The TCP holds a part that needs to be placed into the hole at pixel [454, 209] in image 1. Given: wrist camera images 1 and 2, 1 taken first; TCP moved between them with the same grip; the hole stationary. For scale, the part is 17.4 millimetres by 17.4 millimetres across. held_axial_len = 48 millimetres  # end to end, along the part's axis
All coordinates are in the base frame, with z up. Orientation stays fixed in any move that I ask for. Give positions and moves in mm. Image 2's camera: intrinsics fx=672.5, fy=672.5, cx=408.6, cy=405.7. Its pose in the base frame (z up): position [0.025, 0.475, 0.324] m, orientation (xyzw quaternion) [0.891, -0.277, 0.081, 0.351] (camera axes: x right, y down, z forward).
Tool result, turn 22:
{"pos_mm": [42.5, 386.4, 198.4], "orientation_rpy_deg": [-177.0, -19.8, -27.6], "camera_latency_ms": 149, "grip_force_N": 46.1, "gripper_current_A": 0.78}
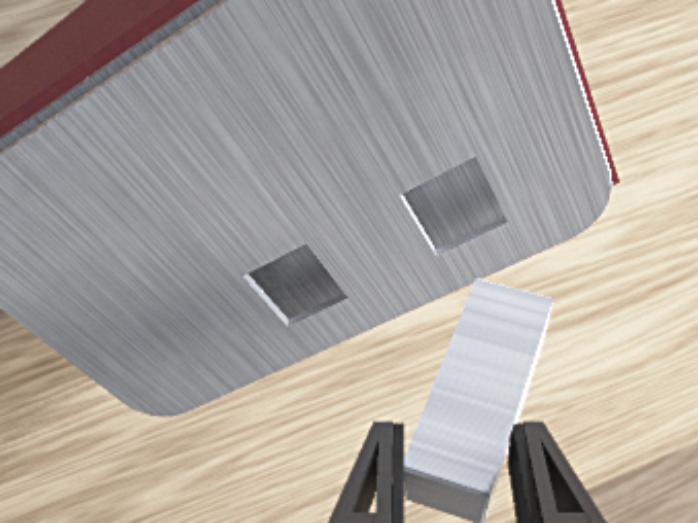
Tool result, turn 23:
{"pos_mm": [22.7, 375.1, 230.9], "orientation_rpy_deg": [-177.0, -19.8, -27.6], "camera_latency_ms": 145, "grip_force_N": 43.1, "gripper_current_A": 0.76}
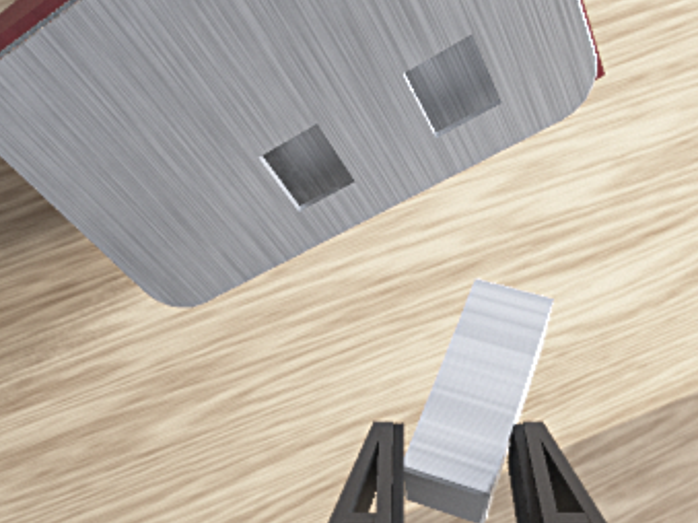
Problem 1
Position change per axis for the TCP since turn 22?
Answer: [-19.8, -11.3, 32.5]
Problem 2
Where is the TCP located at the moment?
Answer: [22.7, 375.1, 230.9]
